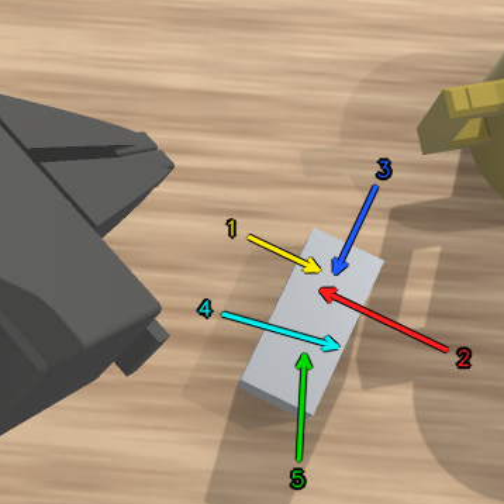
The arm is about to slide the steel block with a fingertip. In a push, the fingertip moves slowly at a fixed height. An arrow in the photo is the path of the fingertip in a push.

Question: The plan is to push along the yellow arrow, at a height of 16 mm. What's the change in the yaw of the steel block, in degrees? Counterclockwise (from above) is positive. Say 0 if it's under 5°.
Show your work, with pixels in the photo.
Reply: The push goes from [249, 237] to [317, 269].
In the photo, it goes mostly right.
The center of mass is at [308, 325].
The push's line passes above the center of mass.
Pushing right, above the center of mass, turns it clockwise.
Answer: -22
